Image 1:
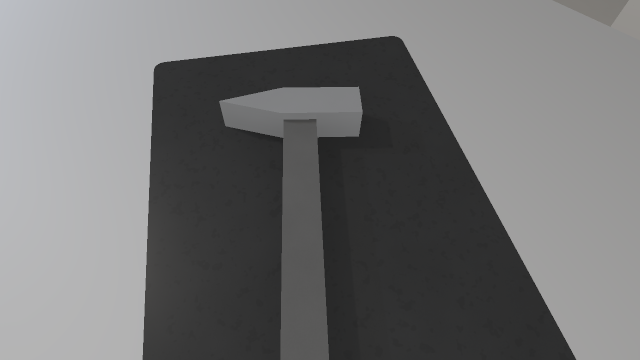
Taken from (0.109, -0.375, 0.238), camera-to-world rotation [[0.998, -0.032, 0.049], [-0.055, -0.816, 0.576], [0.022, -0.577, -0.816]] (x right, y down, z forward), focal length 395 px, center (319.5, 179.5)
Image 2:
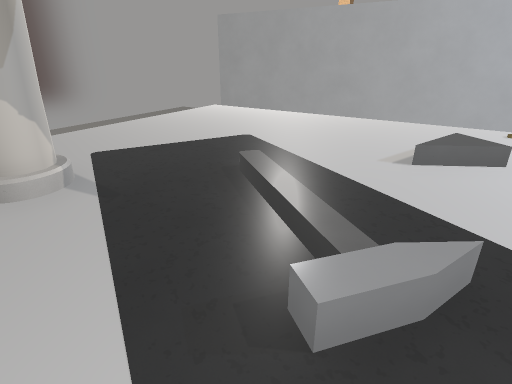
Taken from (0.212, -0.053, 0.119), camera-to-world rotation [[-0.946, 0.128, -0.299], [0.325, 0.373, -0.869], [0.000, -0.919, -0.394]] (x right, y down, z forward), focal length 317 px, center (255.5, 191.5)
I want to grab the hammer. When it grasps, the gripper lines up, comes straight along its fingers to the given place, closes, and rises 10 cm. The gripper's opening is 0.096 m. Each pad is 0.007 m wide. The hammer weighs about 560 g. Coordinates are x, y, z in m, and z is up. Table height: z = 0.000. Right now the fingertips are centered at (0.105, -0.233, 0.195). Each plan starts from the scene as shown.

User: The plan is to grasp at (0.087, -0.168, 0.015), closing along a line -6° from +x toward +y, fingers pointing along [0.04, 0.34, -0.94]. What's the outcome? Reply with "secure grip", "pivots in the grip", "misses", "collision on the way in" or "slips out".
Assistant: secure grip

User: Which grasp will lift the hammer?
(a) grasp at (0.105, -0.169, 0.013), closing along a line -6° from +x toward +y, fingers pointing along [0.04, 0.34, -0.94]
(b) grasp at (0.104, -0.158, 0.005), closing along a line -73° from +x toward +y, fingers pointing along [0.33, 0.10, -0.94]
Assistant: (a)
